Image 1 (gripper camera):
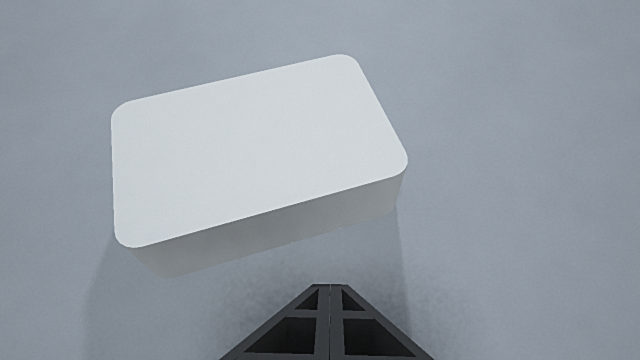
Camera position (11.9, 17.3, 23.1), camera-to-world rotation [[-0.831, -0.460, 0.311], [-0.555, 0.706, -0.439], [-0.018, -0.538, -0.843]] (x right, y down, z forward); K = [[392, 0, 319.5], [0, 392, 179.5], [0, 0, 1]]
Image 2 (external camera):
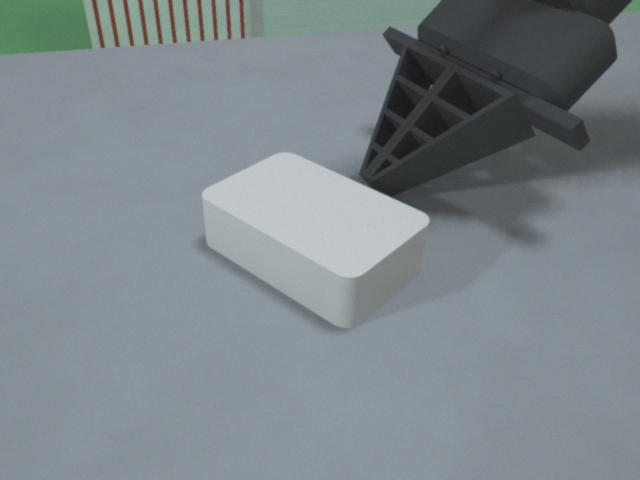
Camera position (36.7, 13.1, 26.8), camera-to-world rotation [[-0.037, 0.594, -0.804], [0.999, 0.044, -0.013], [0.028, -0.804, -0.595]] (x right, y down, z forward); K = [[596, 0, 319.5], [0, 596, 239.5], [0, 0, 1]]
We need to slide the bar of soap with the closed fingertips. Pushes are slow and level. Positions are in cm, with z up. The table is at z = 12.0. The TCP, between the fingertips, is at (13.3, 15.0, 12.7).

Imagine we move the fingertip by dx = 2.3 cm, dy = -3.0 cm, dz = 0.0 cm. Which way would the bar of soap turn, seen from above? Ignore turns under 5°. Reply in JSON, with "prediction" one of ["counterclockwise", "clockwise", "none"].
{"prediction": "counterclockwise"}

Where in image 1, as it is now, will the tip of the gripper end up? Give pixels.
(320, 185)

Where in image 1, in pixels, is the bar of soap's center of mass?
(258, 158)
